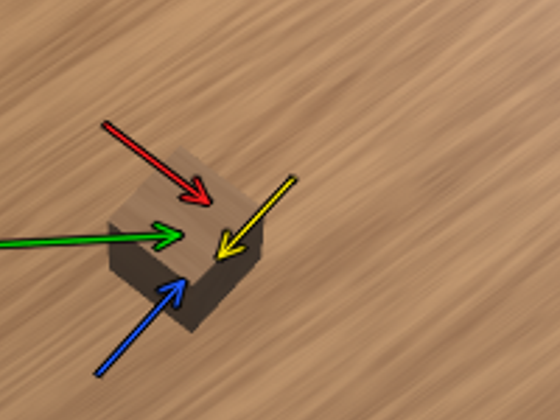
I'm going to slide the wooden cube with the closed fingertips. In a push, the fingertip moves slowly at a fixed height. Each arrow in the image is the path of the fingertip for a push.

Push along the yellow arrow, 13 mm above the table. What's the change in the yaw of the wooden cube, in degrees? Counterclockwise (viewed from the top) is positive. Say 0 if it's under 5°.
-37
